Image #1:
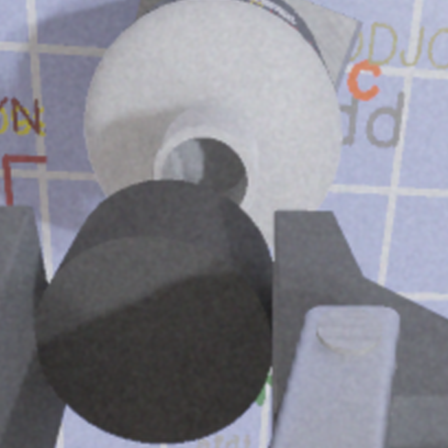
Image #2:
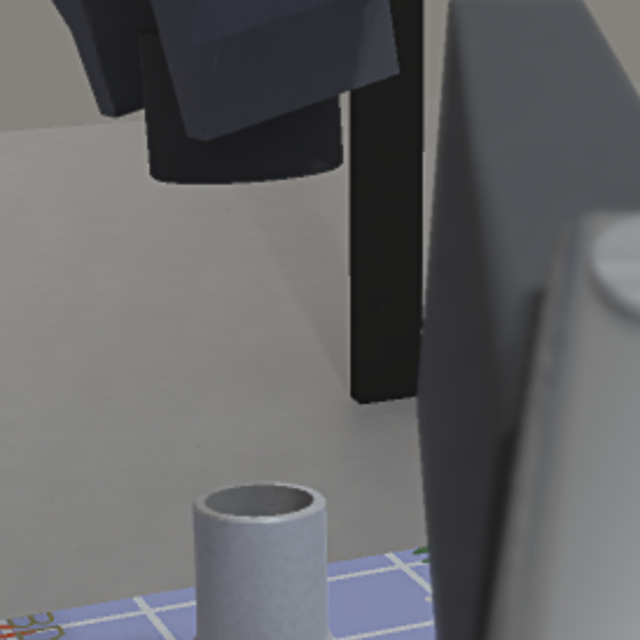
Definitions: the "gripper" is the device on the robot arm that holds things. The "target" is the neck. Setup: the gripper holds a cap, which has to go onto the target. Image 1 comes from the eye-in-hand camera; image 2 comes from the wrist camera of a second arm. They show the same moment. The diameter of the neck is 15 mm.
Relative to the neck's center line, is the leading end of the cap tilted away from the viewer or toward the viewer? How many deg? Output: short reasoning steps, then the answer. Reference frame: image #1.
If it were straight, the cap would be seen about 22° from end-on
It's seen about 25° from end-on
Its rear end leans 25 - 22 = 3° away from the viewer, so its leading end points toward the viewer
Answer: 3° toward
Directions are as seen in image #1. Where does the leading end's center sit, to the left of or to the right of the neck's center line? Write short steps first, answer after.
Leading end at (174, 276), neck at (204, 180)
Gap along the axis ≈ 36.9 mm
Pushed straight on, it lands at (198, 180)
Its miss has a component of 5.9 px to the left
Scale that way ≈ 7.17 px/mm
Offset = 5.9 / 7.17 = 0.8 mm
Answer: Left
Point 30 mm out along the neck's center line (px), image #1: (187, 253)
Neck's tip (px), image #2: (259, 500)
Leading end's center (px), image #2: (247, 170)
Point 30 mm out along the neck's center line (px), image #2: (252, 235)
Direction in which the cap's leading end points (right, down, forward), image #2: [0.06, 0.97, 0.23]
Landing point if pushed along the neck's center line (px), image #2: (256, 498)
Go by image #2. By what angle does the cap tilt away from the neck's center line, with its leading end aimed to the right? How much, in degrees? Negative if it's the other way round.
3
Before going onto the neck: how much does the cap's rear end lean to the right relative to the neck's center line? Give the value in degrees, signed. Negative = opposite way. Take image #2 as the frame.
-3
